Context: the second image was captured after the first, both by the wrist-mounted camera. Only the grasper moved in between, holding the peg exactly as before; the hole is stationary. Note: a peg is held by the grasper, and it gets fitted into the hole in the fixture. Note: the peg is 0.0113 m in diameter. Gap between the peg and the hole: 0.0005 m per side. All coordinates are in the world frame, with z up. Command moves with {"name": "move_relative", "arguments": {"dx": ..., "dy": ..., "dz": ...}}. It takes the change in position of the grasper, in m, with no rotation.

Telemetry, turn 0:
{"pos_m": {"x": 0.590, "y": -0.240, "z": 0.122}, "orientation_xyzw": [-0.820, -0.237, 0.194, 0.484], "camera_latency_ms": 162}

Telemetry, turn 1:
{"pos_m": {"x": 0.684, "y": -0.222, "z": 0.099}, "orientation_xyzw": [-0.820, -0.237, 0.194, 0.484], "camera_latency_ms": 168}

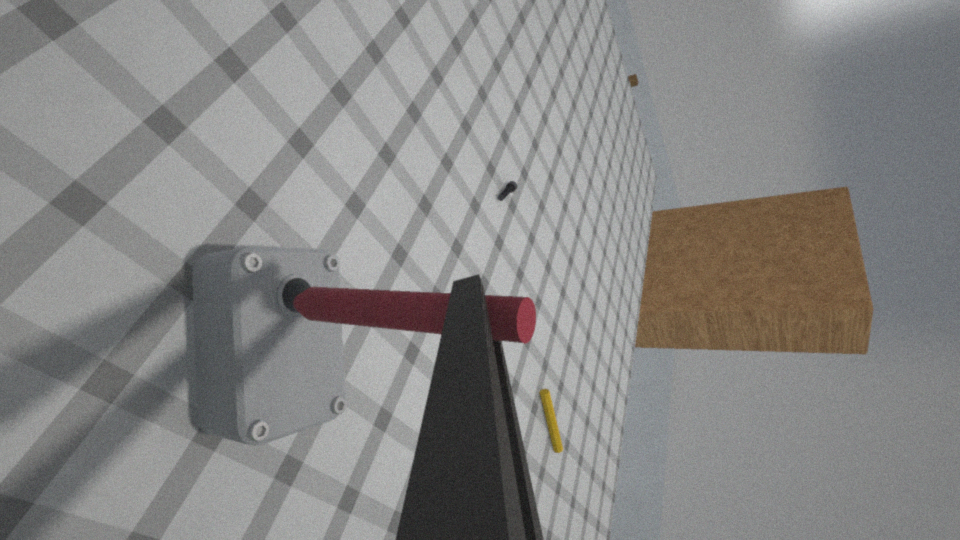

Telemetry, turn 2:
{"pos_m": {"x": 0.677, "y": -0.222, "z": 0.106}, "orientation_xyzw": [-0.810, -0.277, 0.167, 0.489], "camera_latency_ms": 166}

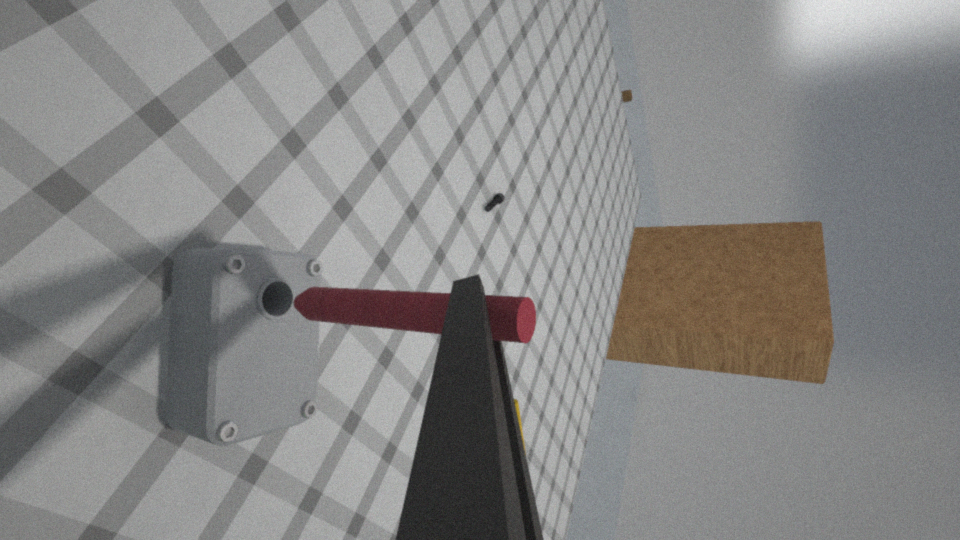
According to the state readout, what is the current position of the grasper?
{"x": 0.677, "y": -0.222, "z": 0.106}

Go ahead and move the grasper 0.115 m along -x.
{"name": "move_relative", "arguments": {"dx": -0.115, "dy": 0.000, "dz": 0.000}}

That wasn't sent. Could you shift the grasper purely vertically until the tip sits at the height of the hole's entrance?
{"name": "move_relative", "arguments": {"dx": 0.000, "dy": 0.000, "dz": -0.011}}

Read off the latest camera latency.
166 ms
